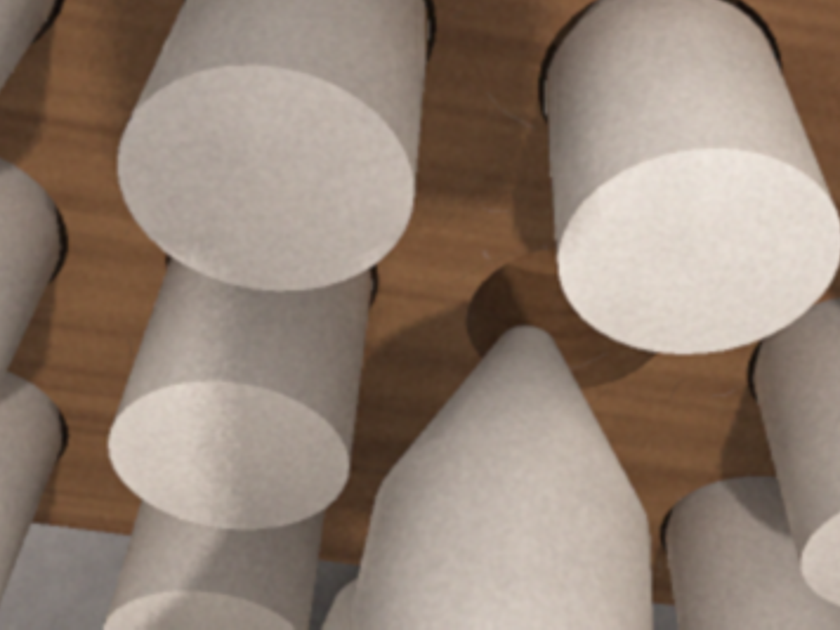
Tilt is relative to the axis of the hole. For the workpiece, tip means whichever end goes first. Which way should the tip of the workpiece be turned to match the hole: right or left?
Left
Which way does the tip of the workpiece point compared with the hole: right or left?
Right
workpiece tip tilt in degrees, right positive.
5
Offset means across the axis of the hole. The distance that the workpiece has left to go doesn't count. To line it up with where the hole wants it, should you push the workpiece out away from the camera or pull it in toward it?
Push out
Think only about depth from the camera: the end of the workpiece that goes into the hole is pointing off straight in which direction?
Away from the camera
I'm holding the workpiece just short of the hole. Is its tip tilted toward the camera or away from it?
Away from the camera.
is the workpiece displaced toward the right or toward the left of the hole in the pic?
toward the left
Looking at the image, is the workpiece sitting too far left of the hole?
Yes
